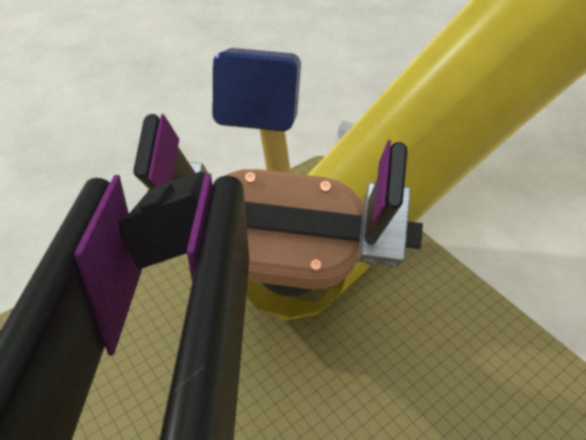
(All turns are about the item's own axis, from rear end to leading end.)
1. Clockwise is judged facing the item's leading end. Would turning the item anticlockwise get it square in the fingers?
yes

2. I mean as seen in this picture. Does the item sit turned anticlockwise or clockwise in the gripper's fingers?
anticlockwise

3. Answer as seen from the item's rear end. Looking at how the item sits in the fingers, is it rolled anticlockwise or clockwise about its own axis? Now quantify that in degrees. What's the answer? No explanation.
anticlockwise, 19°

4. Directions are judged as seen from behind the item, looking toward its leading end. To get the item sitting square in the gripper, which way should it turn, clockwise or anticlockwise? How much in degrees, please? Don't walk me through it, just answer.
clockwise, 19°
